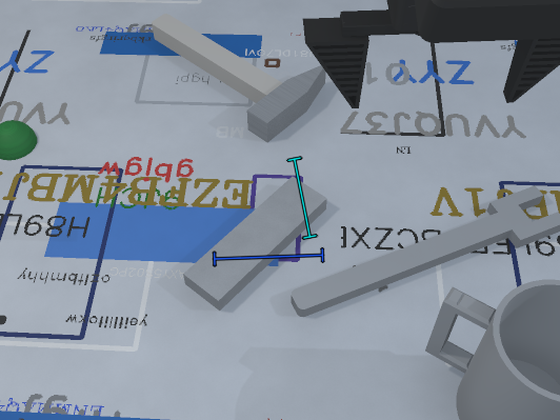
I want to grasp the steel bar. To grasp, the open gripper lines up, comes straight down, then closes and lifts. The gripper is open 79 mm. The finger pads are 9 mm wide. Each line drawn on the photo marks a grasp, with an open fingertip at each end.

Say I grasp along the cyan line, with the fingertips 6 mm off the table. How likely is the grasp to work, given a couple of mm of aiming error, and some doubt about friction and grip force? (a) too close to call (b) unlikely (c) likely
b
